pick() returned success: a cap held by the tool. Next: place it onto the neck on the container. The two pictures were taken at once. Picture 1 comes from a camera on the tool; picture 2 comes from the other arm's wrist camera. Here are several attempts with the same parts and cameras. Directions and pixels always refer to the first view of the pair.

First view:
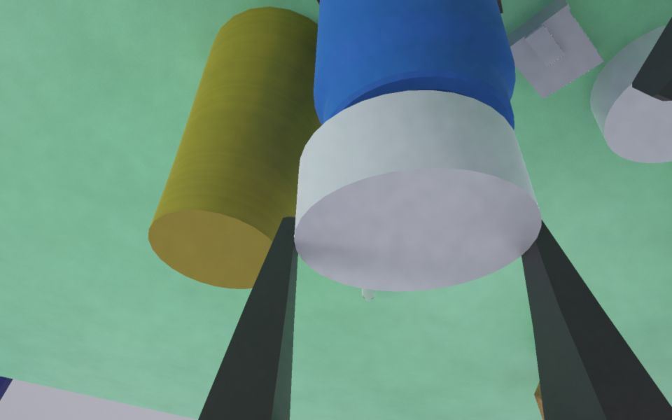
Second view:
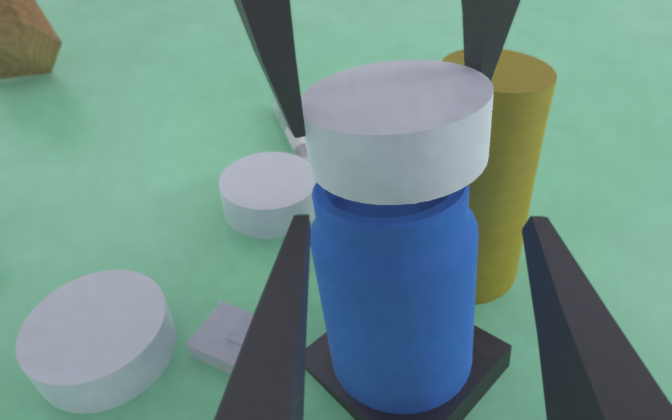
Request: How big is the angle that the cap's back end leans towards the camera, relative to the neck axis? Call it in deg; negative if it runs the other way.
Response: 3
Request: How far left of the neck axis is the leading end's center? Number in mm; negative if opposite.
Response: 3.0
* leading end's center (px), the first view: [405, 173]

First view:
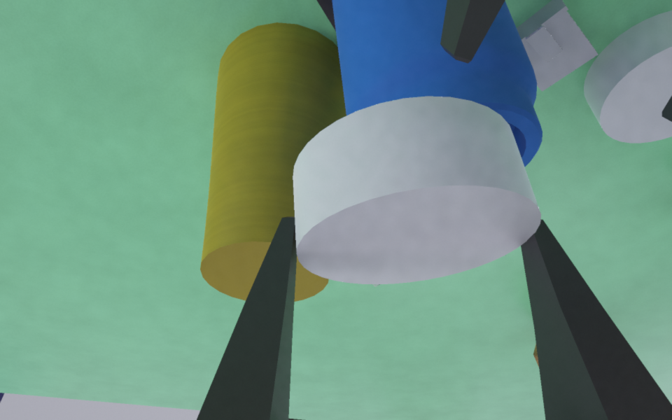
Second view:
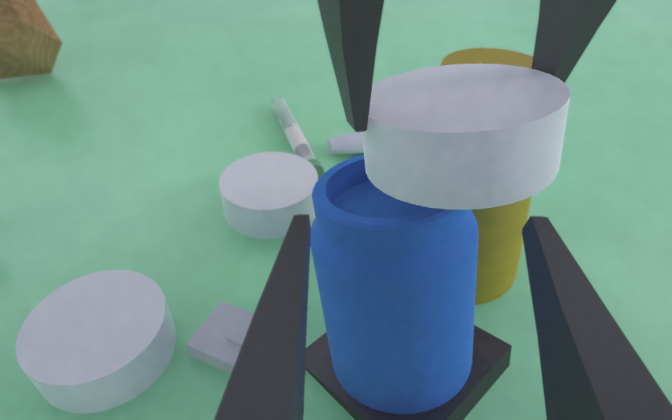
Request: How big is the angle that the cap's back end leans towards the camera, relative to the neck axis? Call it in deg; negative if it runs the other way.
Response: 0
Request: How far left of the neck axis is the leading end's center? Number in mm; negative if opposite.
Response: 12.4
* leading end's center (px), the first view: [400, 171]

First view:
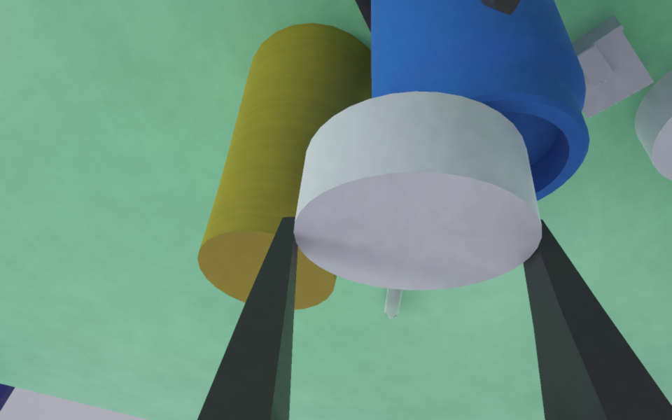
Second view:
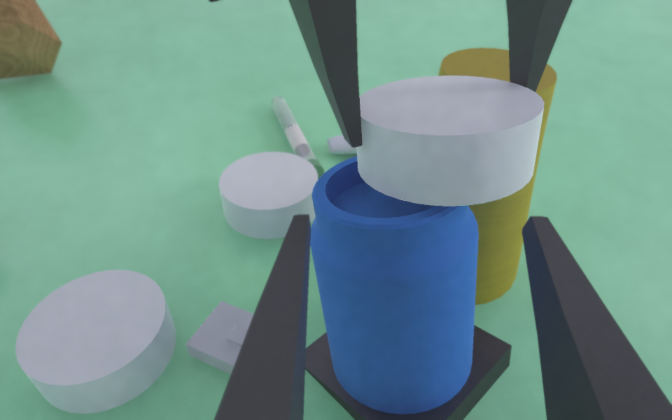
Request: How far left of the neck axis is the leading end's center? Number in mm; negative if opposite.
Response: 16.3
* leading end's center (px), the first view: [410, 173]

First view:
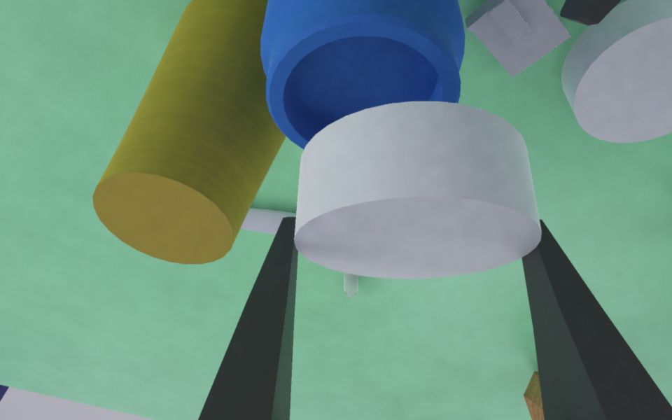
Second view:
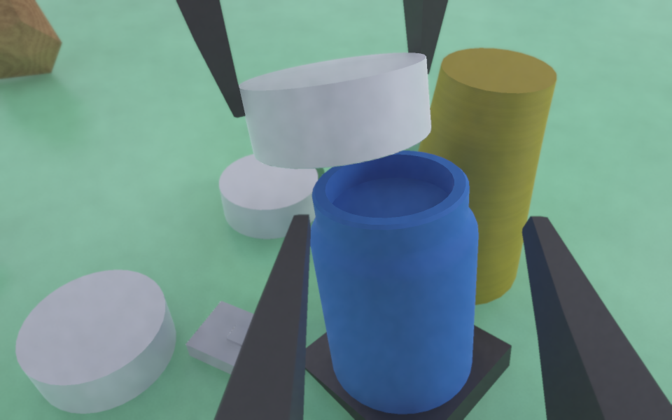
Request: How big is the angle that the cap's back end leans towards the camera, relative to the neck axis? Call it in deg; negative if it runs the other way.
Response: -8
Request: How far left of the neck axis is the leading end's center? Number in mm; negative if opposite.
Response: -10.2
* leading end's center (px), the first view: [408, 170]

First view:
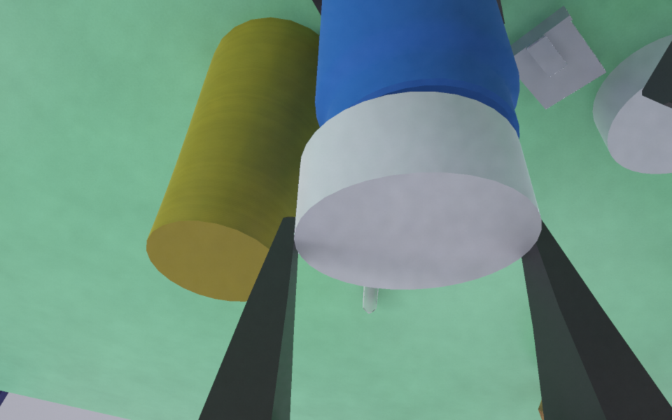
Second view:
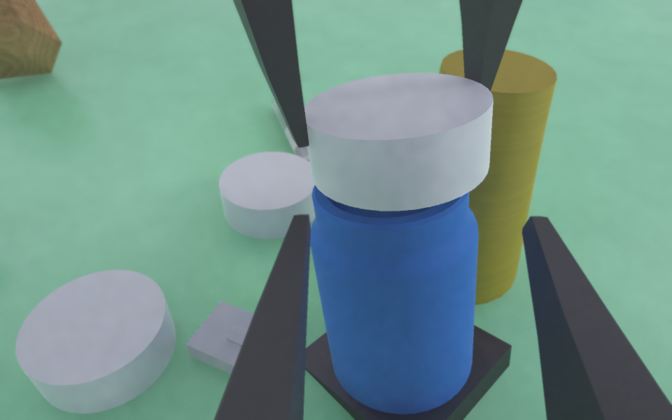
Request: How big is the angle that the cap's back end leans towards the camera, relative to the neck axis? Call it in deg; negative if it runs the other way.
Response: 0
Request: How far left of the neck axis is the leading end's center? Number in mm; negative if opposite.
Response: 3.3
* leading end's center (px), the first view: [406, 173]
